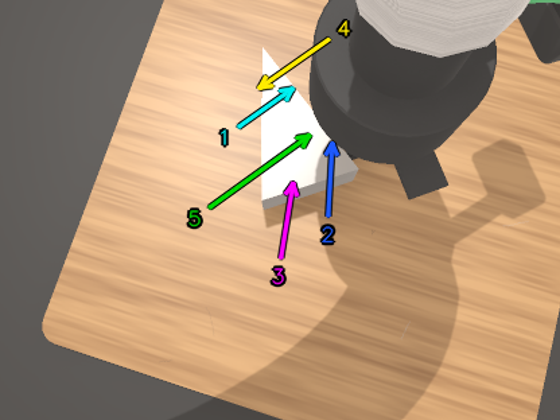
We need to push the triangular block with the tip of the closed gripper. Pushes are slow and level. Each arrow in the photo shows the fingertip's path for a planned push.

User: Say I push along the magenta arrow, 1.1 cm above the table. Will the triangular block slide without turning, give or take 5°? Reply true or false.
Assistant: true
